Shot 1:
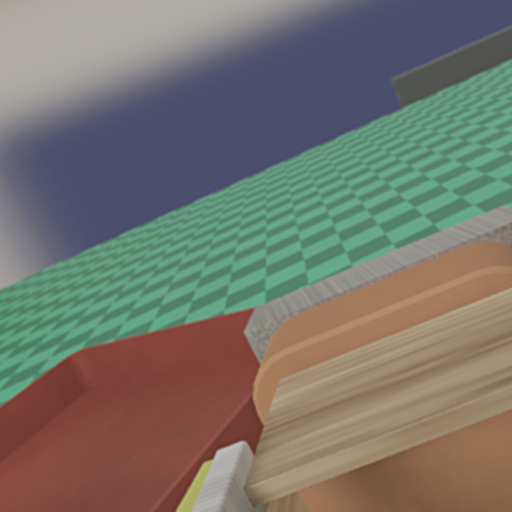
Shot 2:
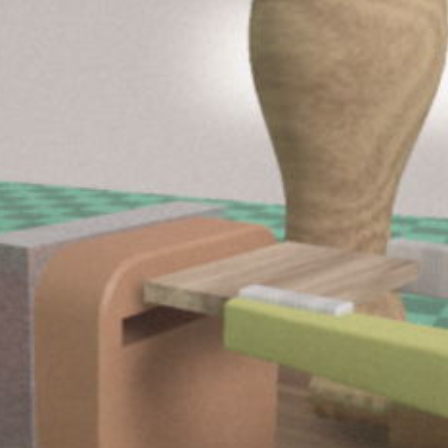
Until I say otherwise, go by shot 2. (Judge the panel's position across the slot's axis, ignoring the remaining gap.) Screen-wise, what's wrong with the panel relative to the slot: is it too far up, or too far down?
It's too far up on the screen.

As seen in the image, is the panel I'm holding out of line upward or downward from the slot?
upward

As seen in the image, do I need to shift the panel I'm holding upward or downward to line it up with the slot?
downward
